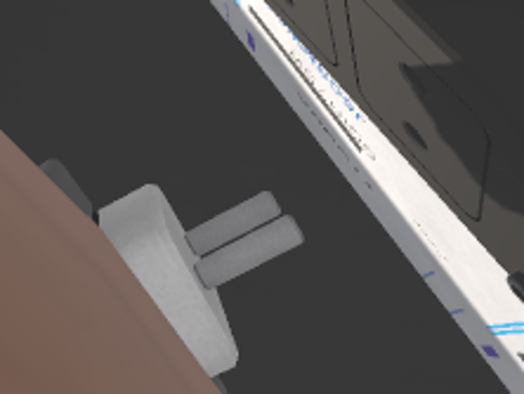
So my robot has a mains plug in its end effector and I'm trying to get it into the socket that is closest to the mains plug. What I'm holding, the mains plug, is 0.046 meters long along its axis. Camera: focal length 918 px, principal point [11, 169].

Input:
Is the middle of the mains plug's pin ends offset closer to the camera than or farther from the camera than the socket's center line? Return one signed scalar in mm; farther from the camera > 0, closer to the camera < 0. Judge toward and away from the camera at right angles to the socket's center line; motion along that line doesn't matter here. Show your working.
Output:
Leading end at [285, 213], socket at [414, 110]
Gap along the axis ≈ 23.2 mm
Pushed straight in, it lands at [421, 124]
Its miss has a component of 3.2 px farther from the camera
Scale that way ≈ 1.82 px/mm
Offset = 3.2 / 1.82 = 1.8 mm
Final answer: 1.8

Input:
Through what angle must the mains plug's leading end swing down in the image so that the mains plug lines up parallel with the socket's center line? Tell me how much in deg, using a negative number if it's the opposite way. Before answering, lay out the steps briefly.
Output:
Leading end at [285, 213]
20 mm back along its center line: [166, 275]
If it were straight, that would be at [173, 286]
The difference has a component of 13.0 px up in the image
At about 6.67 px/mm, that's 13.0 / 6.67 = 1.9 mm
Its back end leans asin(1.9 / 20) = 5° that way, so its leading end points down in the image
Final answer: -5

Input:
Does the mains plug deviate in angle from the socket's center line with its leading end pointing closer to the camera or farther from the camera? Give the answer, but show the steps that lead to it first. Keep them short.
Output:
If it were straight, the mains plug would be seen about 85° from end-on
It's seen about 87° from end-on
Its back end leans 87 - 85 = 2° farther from the camera, so its leading end points closer to the camera
Final answer: Closer

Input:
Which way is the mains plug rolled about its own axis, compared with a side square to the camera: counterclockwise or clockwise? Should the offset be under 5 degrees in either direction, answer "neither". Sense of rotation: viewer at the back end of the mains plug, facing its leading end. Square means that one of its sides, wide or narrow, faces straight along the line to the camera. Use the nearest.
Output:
Clockwise

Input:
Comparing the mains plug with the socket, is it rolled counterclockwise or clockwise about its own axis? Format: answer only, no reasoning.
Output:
Clockwise

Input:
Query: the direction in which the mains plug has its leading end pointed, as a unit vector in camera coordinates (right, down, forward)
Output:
[0.86, -0.48, -0.18]

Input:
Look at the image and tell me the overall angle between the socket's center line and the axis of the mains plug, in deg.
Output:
6
